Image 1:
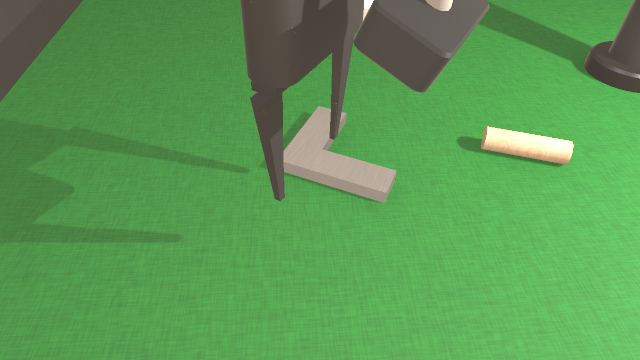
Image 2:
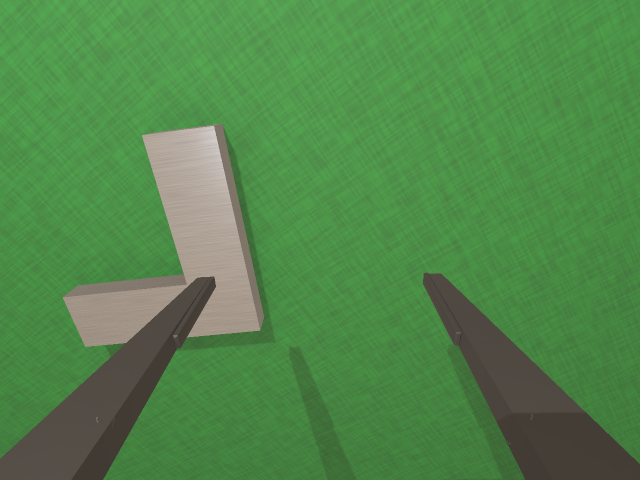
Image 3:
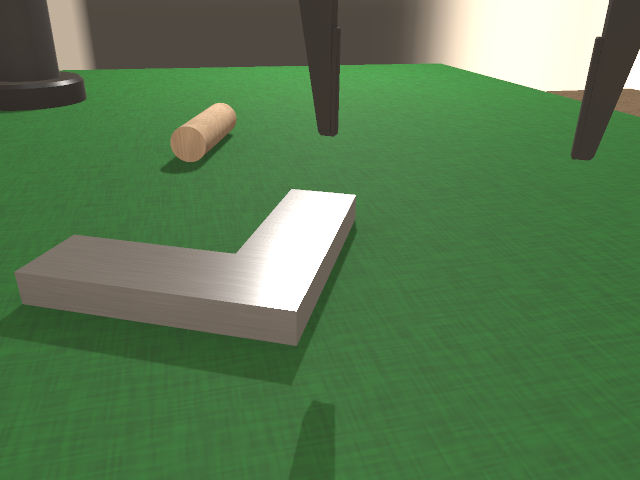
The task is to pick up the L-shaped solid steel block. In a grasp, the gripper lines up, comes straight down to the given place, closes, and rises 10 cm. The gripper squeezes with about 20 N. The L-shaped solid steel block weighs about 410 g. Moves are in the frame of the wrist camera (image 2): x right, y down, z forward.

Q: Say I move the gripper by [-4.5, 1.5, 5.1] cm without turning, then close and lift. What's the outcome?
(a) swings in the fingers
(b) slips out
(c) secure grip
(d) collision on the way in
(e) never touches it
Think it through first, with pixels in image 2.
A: Open fingertips: [153, 300] and [297, 298]
Their height above the table: 0.8 cm
Way in: a finger hits the L-shaped solid steel block at [148, 307].
Answer: d

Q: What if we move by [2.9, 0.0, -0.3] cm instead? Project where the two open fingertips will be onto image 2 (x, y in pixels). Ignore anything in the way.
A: [301, 281] and [515, 278]

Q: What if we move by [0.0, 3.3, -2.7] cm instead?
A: [185, 419] and [452, 417]

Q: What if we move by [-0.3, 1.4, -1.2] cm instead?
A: [196, 331] and [425, 328]

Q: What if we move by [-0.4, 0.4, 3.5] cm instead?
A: [229, 281] and [390, 278]

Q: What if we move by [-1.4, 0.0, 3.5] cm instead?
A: [206, 272] and [366, 269]

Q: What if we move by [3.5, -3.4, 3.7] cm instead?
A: [319, 195] and [478, 192]

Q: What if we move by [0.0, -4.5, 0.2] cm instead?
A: [217, 150] and [421, 144]

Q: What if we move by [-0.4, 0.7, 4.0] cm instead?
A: [232, 285] and [387, 282]
